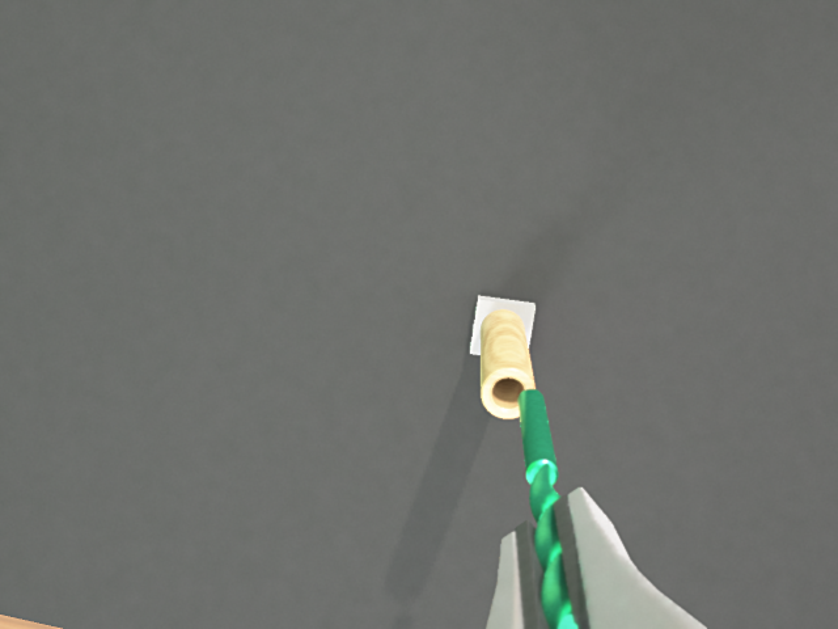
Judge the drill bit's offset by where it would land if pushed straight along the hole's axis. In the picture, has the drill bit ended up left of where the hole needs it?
No
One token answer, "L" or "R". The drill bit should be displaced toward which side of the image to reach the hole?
L
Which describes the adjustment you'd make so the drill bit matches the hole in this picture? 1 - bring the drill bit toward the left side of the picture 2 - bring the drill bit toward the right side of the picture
1
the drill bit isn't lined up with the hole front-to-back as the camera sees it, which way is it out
forward, toward the camera
